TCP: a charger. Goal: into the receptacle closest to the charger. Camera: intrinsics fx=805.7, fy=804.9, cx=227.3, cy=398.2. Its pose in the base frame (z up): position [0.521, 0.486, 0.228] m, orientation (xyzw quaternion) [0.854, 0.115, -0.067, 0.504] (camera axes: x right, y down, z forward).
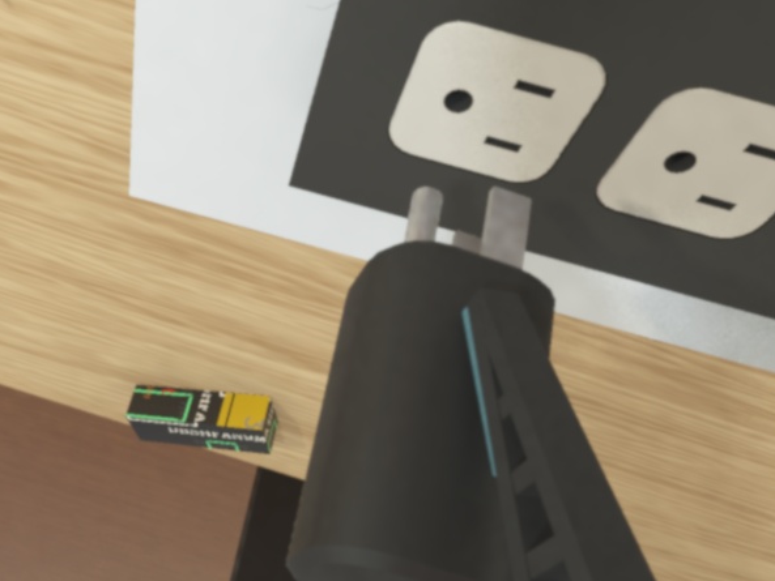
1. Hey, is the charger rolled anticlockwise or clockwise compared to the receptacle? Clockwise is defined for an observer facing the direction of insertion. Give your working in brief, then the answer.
Across its tip, its midline runs from (414, 189) to (508, 221)
Matched to the receptacle, that would run from (413, 192) to (510, 219)
So it's rolled about 5° clockwise
Answer: clockwise

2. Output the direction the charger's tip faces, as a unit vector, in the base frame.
[0.00, 0.11, -0.99]

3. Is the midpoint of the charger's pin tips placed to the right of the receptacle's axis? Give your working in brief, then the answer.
Tip at (461, 206), receptacle at (490, 110)
Gap along the axis ≈ 24.6 mm
Pushed straight in, it lands at (474, 105)
Its miss has a component of 16.4 px to the left
Scale that way ≈ 5.86 px/mm
Offset = 16.4 / 5.86 = 2.8 mm
Answer: no

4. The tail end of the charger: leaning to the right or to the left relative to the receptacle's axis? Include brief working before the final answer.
Tip at (461, 206)
50 mm back along its center line: (413, 492)
If it were straight, that would be at (427, 479)
The difference has a component of 13.1 px to the left
At about 7.58 px/mm, that's 13.1 / 7.58 = 1.7 mm
Its tail end leans asin(1.7 / 50) = 2° that way, so its tip points to the right
Answer: left

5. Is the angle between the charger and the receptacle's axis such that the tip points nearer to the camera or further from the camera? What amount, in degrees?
6 degrees nearer

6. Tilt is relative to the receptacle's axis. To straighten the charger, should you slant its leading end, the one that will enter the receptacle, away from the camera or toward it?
away

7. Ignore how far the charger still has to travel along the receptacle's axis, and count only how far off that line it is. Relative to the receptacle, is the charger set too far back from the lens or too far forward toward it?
Too far forward toward the lens, 1.0 mm.

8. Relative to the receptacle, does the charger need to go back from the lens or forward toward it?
Back from the lens, 1.0 mm.

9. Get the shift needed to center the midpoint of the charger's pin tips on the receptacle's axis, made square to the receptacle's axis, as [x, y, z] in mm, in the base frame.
[3.0, -0.1, 0.0]

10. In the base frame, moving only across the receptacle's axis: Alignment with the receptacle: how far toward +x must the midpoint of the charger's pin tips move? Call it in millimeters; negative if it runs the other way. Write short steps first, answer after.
Move to the right ≈ 2.8 mm, along [0.95, 0.30, 0.00]
Move further from the camera ≈ 1.0 mm, along [0.30, -0.95, 0.00]
x: 2.8 × 0.95 + 1.0 × 0.3 = 3.0 mm
Answer: 3.0
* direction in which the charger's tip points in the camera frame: [0.25, -0.89, 0.39]
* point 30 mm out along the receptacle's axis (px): (476, 235)
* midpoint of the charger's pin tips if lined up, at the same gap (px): (479, 211)
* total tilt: 6 degrees
